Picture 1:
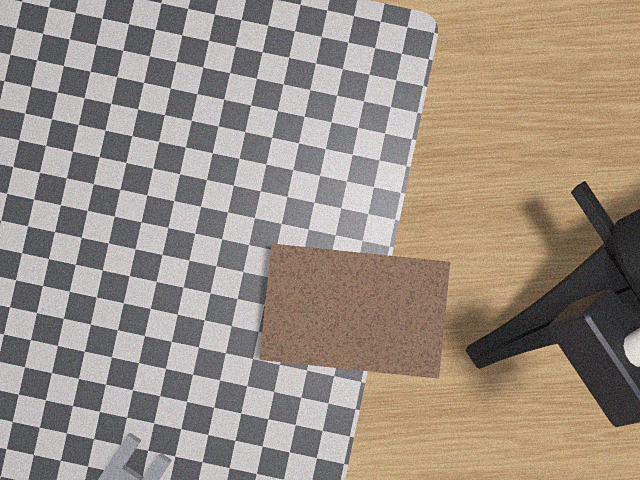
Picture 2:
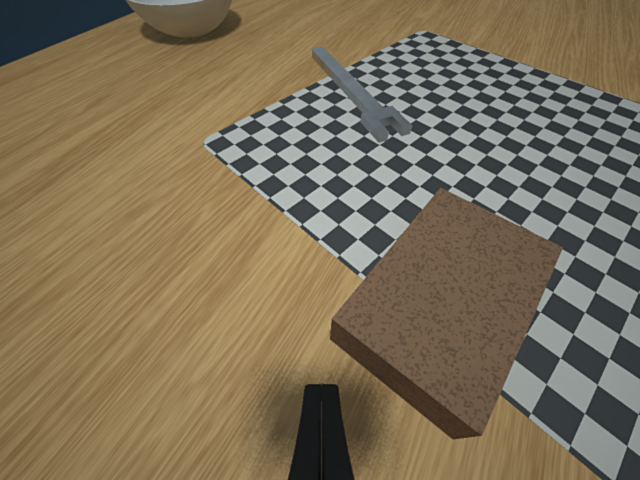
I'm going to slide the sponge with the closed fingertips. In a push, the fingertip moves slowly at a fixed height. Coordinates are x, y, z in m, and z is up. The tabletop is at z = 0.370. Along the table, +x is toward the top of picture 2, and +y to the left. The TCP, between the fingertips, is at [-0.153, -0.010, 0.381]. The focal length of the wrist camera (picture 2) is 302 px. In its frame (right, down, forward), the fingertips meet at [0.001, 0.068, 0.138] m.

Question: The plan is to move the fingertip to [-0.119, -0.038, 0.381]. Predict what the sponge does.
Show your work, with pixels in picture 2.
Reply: The push goes from [321, 387] to [376, 316].
In picture 2, it goes mostly up.
The center of mass is at [445, 293]. Projected to the push's height, it's at [443, 297].
The push's line passes left of the center of mass.
Pushing up, left of the center of mass, turns it clockwise.
Answer: It slides, and turns clockwise by about 5° (seen from above).
